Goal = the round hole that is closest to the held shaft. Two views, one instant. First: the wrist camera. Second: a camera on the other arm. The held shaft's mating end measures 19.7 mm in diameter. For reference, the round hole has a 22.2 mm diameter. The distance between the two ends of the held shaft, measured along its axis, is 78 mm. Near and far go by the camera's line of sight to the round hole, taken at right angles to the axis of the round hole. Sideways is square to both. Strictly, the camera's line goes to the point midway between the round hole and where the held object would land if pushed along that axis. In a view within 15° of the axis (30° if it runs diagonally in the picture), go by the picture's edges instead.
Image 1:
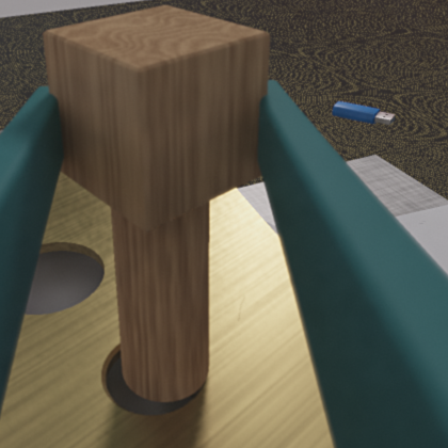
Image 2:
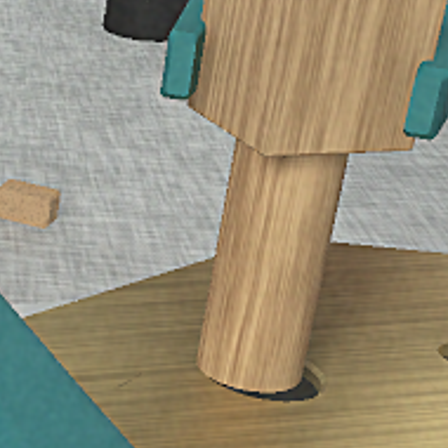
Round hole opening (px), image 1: [154, 369]
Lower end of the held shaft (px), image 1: [165, 365]
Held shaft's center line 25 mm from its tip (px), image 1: [162, 275]
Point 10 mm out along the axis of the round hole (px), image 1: [152, 335]
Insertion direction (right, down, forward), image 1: [0.03, 0.92, 0.39]
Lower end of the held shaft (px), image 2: [248, 368]
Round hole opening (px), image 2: [262, 371]
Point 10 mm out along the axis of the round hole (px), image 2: [272, 325]
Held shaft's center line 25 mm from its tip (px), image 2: [271, 251]
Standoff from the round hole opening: 0.3 mm
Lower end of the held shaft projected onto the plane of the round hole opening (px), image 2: [248, 369]
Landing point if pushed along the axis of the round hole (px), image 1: [165, 366]

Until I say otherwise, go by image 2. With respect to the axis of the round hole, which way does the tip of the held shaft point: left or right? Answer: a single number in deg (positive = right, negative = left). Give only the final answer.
+1

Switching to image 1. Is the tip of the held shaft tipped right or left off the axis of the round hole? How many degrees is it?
1° left

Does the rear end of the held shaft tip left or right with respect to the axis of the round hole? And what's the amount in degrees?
1° right
